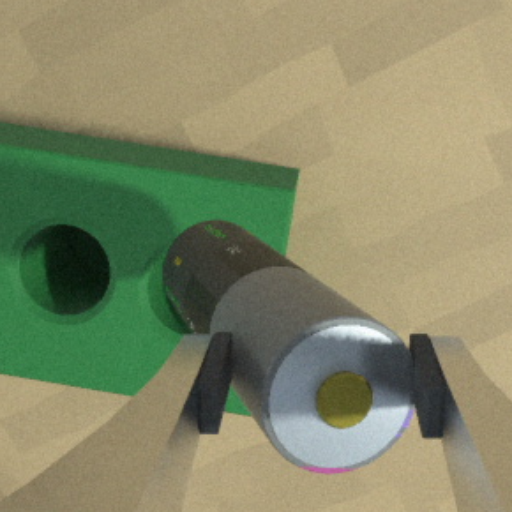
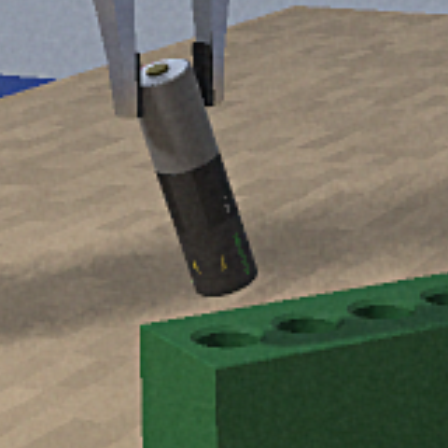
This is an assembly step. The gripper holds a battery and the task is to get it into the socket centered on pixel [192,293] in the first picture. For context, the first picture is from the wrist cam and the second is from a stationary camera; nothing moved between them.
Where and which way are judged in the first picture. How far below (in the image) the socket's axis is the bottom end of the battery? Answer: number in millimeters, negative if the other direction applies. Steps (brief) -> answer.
Leading end at [213, 271], socket at [192, 293]
Gap along the axis ≈ 19.5 mm
Pushed straight in, it lands at [224, 251]
Its miss has a component of 42.2 px up in the image
Scale that way ≈ 4.99 px/mm
Offset = 42.2 / 4.99 = 8.5 mm
Final answer: -8.5
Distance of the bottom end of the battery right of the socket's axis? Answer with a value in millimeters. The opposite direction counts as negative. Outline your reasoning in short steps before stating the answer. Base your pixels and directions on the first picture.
Leading end at [213, 271], socket at [192, 293]
Gap along the axis ≈ 19.5 mm
Pushed straight in, it lands at [224, 251]
Its miss has a component of 32.8 px right
Scale that way ≈ 5.05 px/mm
Offset = 32.8 / 5.05 = 6.5 mm
Final answer: 6.5
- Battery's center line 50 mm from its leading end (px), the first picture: [300, 356]
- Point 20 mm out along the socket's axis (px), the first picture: [177, 318]
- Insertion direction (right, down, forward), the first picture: [0.09, -0.26, 0.96]
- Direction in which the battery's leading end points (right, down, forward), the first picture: [-0.24, -0.28, 0.93]
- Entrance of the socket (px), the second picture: [228, 336]
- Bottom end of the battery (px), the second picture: [227, 281]
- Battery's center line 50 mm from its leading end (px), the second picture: [174, 122]
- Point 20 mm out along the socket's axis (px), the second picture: [227, 269]
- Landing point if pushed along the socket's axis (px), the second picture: [227, 347]
